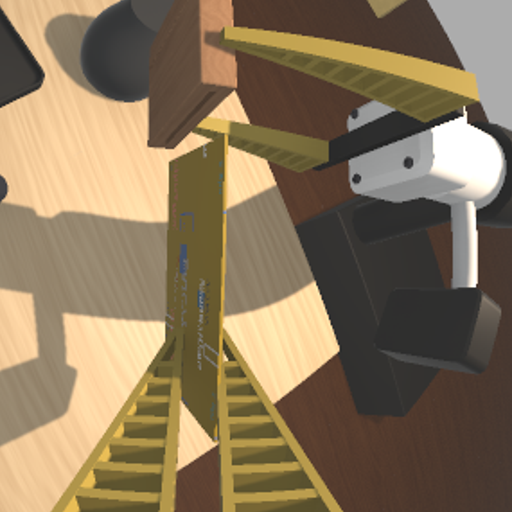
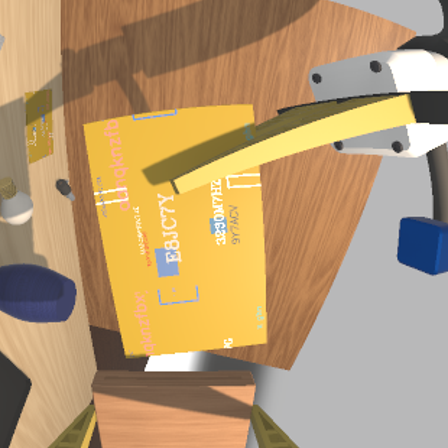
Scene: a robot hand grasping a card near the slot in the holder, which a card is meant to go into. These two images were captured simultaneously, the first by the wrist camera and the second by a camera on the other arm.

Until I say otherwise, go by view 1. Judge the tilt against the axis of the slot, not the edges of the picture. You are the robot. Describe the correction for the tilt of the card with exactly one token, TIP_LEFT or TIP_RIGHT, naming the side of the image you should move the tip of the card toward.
TIP_LEFT
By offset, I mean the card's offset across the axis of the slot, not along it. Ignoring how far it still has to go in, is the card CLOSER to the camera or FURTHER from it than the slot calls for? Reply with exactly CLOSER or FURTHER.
CLOSER
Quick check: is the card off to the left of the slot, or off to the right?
It's off to the right.
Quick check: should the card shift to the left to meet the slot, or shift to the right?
It should shift to the left.
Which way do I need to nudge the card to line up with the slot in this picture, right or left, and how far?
Left, 2.9 mm
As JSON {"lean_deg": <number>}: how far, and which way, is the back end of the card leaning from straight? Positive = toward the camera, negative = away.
{"lean_deg": -7}
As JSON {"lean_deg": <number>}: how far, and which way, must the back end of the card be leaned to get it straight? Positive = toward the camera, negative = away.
{"lean_deg": 7}
